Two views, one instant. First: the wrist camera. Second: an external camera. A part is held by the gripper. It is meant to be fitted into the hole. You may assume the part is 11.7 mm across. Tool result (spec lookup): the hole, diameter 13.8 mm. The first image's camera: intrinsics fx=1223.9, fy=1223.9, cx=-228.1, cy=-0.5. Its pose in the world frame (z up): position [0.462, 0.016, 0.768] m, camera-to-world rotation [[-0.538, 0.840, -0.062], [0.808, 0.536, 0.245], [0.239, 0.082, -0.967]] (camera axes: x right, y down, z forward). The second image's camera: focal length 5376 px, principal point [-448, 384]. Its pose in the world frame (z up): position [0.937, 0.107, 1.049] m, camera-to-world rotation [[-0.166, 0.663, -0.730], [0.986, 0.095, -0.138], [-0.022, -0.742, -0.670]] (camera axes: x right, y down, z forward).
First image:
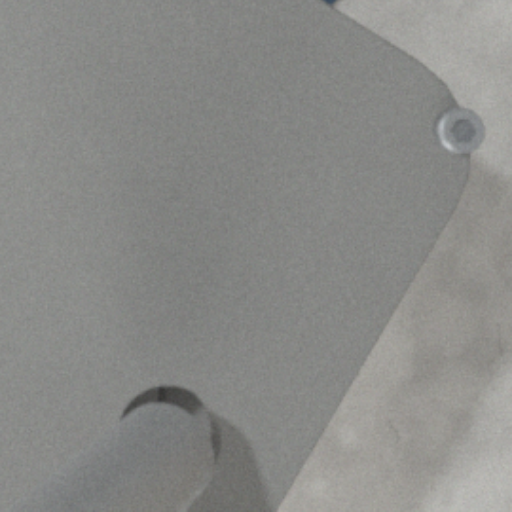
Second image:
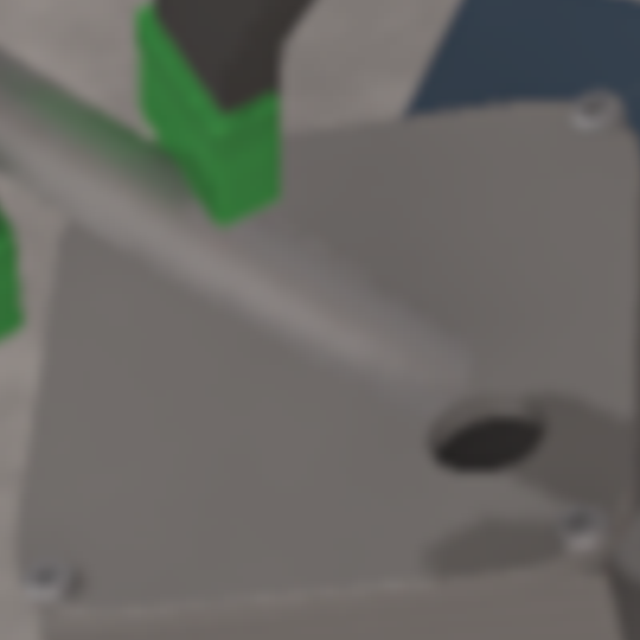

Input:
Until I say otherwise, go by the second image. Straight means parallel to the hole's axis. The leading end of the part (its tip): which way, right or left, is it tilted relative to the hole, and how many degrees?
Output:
Right, 30°
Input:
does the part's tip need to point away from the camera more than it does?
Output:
no
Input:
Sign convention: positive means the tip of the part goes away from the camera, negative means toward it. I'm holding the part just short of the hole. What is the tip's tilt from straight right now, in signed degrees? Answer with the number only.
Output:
13
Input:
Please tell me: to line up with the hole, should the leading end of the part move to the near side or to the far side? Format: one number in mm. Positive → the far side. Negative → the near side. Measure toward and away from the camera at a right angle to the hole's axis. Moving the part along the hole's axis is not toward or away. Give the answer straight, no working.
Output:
0
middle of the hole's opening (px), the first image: [168, 438]
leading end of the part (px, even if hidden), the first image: [166, 450]
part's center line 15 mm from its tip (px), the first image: [131, 483]
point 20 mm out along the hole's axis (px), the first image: [226, 489]
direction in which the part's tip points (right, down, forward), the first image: [0.53, 0.06, 0.84]
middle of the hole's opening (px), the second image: [486, 433]
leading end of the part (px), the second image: [435, 375]
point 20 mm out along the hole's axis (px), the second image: [453, 303]
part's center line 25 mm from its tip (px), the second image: [294, 290]
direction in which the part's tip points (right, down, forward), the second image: [0.72, 0.38, 0.58]
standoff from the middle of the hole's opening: 10 mm
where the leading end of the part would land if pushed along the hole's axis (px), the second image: [452, 441]
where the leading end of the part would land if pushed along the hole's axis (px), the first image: [140, 426]
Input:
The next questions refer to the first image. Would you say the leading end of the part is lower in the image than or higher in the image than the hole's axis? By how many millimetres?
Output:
2 mm higher
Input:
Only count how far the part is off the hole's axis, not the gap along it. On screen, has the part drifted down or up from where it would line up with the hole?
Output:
Up
